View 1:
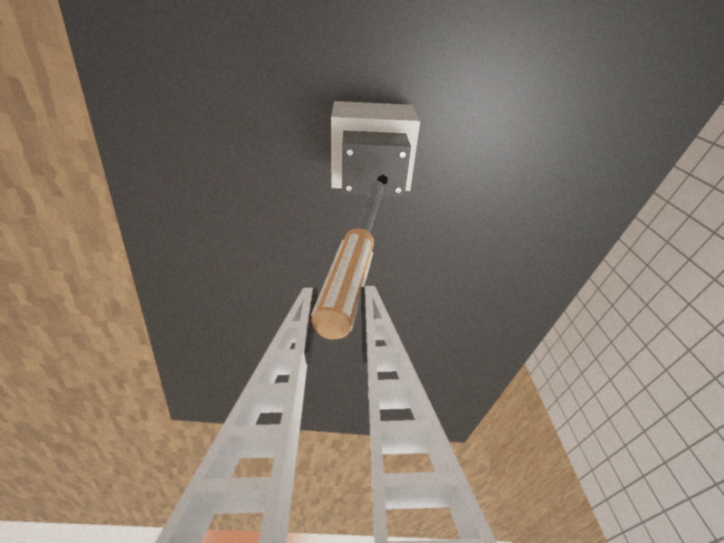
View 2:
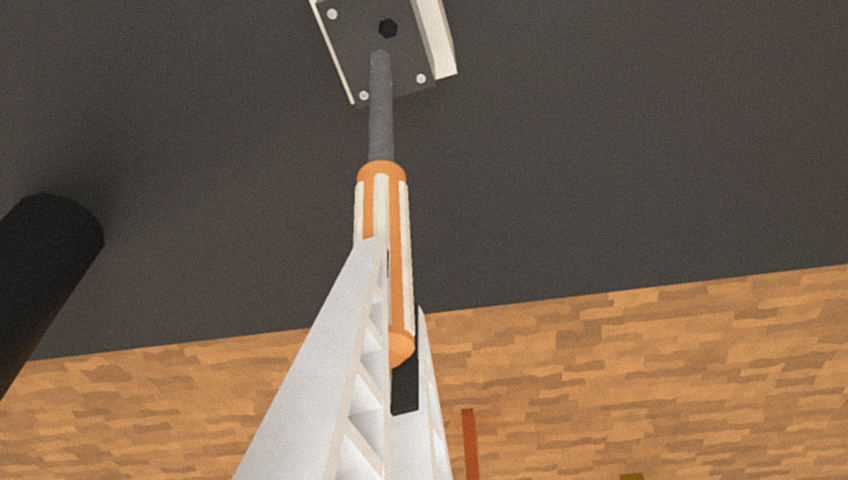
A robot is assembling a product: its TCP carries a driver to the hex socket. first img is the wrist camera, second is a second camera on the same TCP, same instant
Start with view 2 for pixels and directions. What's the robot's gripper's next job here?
Tilt the driver's tail end 4° left and 10° towards the camera, pivoting on its leading end. Twist it 4° clockwise, as seen from its tail end. Move the driver 1.4 mm right and 5.7 mm towards the camera. Then push it straight in.
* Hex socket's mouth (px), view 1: [382, 180]
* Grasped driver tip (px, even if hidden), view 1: [378, 186]
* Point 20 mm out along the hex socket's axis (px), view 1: [384, 192]
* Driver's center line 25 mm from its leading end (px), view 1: [372, 202]
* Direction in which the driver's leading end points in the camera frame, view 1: [0.17, -0.59, 0.79]
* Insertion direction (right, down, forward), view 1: [-0.02, -0.62, 0.79]
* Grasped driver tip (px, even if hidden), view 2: [380, 57]
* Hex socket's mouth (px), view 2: [387, 28]
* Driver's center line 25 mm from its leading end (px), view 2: [380, 93]
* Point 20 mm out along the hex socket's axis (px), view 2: [385, 44]
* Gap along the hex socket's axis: 19.0 mm
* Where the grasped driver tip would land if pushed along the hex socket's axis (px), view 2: [382, 41]
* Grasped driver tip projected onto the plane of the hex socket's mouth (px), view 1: [376, 174]

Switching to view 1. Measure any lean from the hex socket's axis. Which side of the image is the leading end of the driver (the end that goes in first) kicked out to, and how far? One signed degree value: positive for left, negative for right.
-11°

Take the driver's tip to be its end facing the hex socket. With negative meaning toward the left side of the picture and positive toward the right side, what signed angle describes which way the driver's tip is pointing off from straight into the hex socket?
+11°
